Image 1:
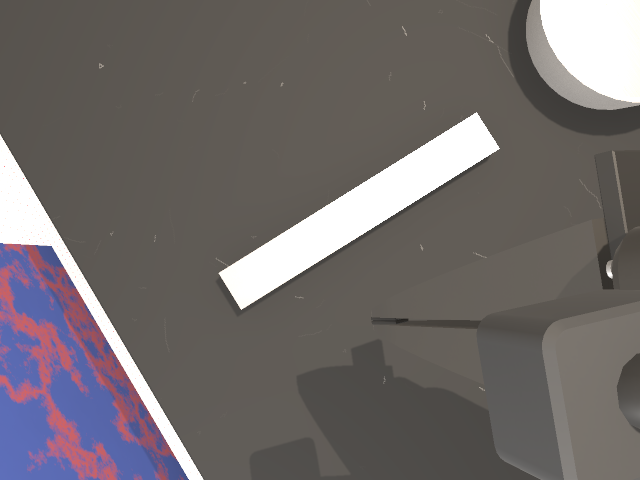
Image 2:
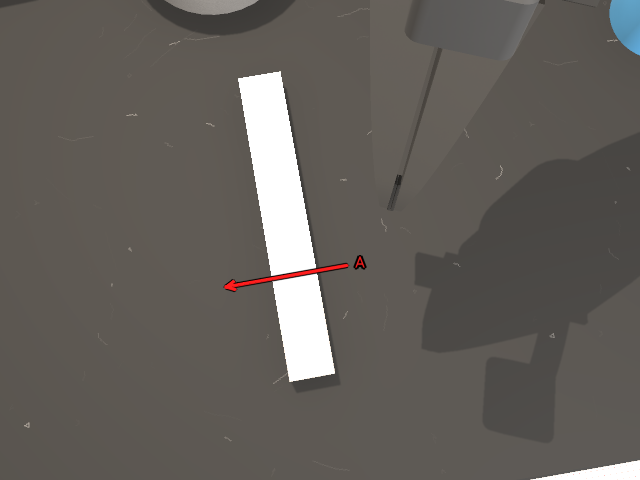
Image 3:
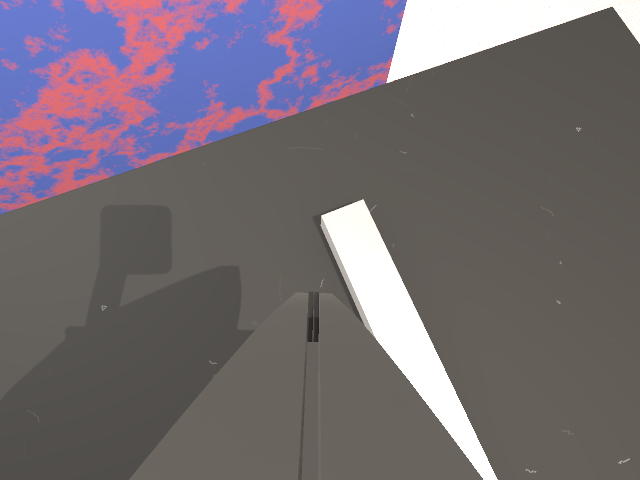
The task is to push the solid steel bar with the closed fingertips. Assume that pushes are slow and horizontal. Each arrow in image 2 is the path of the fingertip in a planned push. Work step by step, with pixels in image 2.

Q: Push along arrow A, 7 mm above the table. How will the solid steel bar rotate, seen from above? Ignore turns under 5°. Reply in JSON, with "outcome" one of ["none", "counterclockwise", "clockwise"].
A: Center of mass: [285, 223]
Path: [346, 265] to [226, 286]
Looking along the push, its line passes 37 mm left of the center of mass.
Pushing on the left turns it clockwise.
Answer: {"outcome": "clockwise"}
